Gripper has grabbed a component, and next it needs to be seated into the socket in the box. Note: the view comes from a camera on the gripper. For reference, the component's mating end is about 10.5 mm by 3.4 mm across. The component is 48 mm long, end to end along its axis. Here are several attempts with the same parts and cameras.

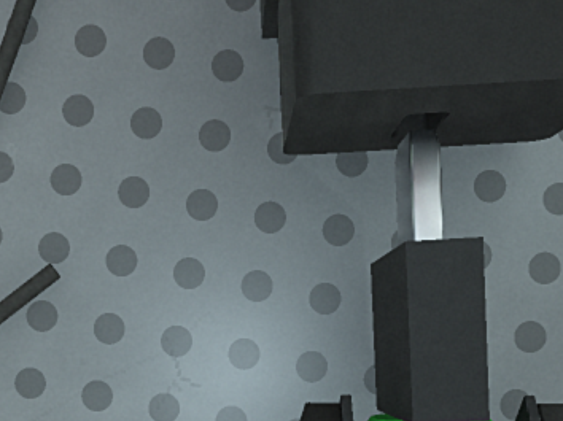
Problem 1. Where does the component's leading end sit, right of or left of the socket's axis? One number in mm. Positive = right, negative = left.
-0.4

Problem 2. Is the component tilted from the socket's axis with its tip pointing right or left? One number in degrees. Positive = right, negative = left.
0

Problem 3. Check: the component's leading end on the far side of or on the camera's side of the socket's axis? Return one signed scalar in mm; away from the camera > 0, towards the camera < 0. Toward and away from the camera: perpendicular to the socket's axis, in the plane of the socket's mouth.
-0.4

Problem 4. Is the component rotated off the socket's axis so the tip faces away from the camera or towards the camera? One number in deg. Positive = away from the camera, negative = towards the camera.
0
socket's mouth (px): [418, 125]

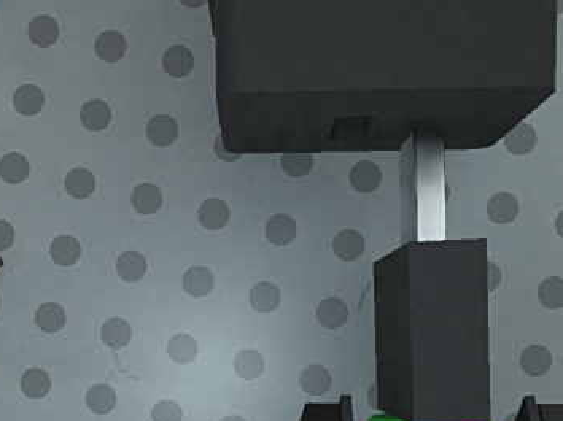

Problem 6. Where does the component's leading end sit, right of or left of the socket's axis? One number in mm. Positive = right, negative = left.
7.8

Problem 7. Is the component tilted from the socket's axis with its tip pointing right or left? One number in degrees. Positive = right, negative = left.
-2

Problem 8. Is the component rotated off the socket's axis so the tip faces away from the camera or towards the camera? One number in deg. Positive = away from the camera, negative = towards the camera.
-1
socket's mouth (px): [351, 128]

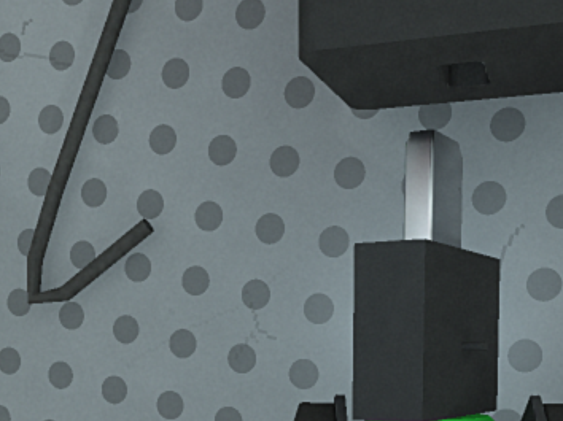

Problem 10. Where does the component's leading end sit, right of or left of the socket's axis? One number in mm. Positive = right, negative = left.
-3.3

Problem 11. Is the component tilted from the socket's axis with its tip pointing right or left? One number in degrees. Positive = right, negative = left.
1

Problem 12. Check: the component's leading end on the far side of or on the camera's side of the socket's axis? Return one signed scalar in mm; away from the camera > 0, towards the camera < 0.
2.3

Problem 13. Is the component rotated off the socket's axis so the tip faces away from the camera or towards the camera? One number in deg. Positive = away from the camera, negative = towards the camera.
2
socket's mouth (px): [464, 76]

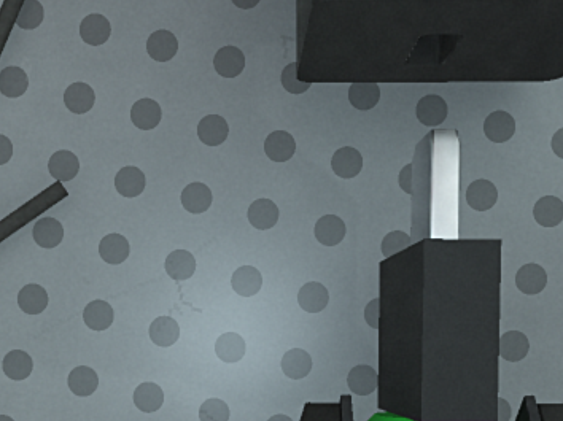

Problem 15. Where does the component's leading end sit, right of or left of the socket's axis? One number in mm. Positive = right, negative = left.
0.5

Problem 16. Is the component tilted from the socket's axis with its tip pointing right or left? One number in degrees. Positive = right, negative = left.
0

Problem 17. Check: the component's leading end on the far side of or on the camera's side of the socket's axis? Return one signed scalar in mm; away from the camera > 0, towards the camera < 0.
-1.7

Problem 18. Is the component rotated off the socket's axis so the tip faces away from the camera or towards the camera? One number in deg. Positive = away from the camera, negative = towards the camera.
0
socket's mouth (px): [432, 51]

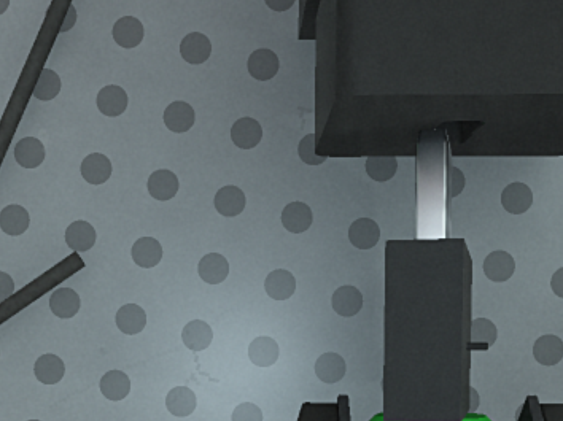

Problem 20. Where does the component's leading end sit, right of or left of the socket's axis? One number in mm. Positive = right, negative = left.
-2.0

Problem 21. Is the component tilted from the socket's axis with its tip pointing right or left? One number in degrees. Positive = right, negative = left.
0

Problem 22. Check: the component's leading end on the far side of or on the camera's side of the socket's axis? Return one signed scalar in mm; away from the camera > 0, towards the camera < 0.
-1.6

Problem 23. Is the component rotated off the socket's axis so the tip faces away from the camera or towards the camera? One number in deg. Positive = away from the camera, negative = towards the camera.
0
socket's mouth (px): [452, 133]
